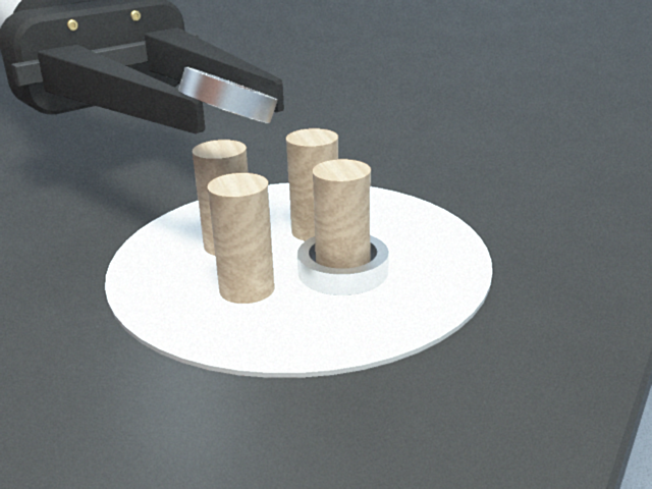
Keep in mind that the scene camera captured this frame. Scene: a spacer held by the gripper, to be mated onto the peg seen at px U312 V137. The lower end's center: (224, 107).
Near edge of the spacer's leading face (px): (226, 110)
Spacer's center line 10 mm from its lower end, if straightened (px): (222, 82)
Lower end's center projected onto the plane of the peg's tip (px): (229, 156)

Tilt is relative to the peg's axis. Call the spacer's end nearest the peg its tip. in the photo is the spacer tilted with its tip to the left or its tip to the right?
left

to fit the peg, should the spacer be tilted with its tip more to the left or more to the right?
right

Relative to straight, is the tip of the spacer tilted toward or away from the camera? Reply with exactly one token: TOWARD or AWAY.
TOWARD

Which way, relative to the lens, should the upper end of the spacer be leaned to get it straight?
Toward the lens

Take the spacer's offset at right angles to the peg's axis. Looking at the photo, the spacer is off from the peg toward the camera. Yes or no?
Yes
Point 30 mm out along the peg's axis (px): (309, 70)
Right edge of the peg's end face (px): (337, 135)
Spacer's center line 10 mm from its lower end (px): (232, 83)
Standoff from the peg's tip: 22 mm
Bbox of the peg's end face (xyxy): [286, 128, 337, 146]
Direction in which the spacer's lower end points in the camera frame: [-0.33, 0.92, 0.19]
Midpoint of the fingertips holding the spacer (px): (242, 106)
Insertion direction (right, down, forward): [0.03, 0.89, 0.46]
